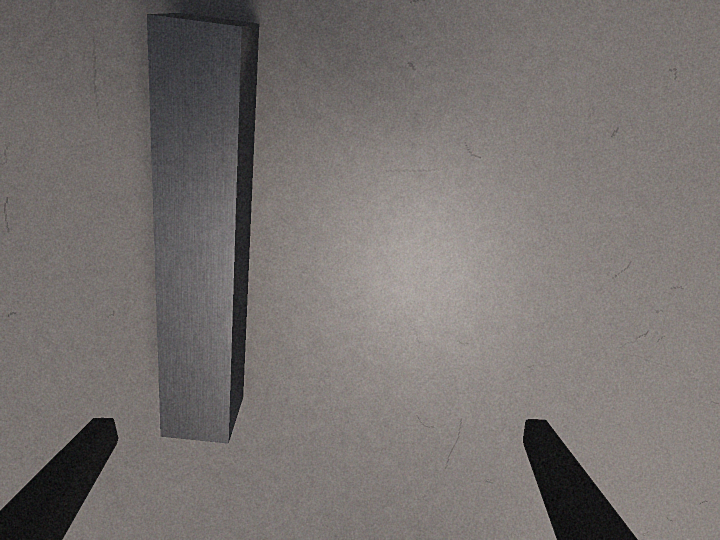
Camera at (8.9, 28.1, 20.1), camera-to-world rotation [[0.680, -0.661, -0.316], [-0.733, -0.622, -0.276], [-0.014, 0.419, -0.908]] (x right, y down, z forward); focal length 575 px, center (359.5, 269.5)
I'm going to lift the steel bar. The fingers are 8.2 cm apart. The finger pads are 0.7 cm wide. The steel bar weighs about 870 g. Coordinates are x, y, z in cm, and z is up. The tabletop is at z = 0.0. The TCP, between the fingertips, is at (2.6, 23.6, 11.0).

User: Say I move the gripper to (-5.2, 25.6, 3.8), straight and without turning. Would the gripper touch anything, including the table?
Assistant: No.

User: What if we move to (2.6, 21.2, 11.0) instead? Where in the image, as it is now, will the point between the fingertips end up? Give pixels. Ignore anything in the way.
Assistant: (403, 490)

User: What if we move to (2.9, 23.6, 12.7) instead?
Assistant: (324, 485)

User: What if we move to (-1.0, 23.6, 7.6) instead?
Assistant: (242, 421)

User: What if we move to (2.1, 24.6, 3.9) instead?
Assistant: (302, 267)
